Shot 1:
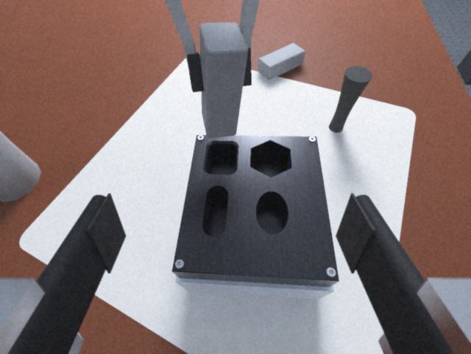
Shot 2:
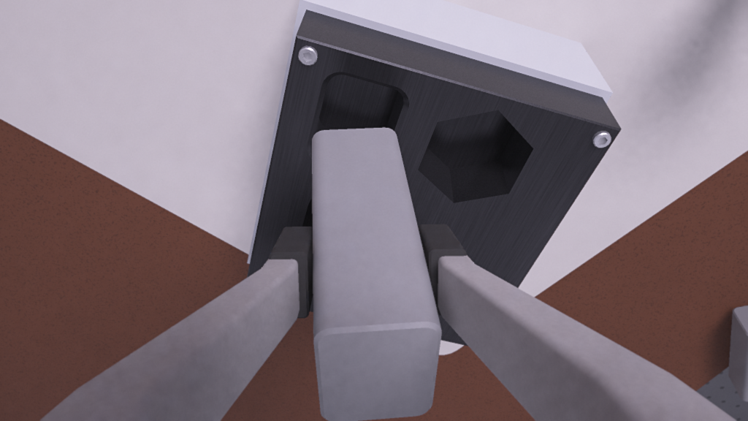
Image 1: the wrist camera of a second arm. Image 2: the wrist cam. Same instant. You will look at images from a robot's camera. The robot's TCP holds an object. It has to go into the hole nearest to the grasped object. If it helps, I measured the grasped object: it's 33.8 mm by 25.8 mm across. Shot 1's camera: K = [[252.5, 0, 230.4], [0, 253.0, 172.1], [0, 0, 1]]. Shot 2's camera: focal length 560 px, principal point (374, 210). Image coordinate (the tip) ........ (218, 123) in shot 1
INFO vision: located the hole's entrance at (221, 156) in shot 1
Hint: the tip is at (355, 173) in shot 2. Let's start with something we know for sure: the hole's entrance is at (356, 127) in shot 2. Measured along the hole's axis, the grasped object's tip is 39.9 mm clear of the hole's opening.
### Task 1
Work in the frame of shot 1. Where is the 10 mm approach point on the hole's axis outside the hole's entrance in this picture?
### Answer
(220, 150)
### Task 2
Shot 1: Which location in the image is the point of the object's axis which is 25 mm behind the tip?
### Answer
(219, 100)
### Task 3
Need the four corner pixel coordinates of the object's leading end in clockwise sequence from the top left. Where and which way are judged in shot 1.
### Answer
(202, 111), (228, 109), (236, 135), (207, 138)
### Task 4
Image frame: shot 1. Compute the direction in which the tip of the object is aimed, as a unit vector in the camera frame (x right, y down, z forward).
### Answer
[-0.08, 0.55, 0.83]
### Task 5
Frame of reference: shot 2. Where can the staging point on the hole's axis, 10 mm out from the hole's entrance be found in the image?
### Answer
(354, 141)
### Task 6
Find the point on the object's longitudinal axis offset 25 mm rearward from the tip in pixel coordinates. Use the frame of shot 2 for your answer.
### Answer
(360, 225)
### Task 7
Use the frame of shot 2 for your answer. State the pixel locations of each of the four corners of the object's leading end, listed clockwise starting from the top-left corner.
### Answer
(313, 131), (394, 128), (391, 210), (319, 214)
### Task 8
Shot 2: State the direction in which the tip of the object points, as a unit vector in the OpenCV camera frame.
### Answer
[-0.09, -0.63, 0.77]
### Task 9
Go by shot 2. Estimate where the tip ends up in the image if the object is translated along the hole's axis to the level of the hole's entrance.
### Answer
(362, 112)
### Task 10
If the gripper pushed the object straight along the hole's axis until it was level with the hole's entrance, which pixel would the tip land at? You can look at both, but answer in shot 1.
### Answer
(222, 151)
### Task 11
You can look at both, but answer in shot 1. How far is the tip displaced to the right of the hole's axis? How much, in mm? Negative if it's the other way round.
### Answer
1.8
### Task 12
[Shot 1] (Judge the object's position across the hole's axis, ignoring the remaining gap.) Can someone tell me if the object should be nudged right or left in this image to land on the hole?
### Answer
It should be nudged left.
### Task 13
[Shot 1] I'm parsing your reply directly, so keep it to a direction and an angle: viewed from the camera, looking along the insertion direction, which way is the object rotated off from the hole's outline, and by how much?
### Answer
counterclockwise 15.6°
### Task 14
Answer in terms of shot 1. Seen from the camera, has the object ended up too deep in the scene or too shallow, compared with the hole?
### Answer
Too deep
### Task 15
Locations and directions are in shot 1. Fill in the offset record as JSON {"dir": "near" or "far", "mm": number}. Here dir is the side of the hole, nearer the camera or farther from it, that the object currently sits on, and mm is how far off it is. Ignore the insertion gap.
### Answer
{"dir": "far", "mm": 6.6}
